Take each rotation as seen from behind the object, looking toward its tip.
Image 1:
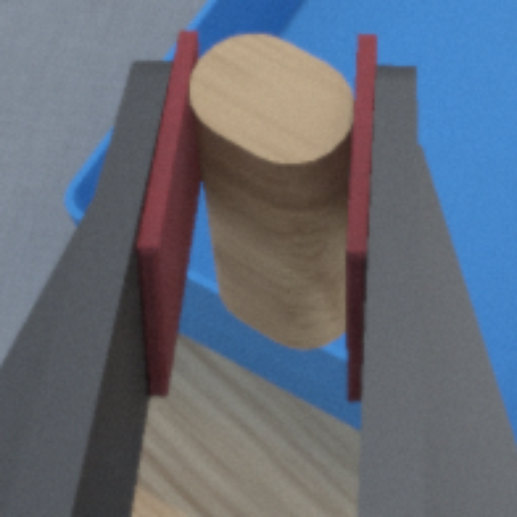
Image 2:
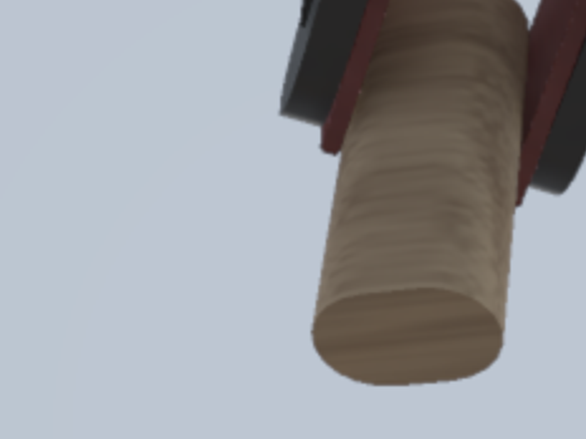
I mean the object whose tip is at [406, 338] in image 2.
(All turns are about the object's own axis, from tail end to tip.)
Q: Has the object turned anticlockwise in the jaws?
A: no
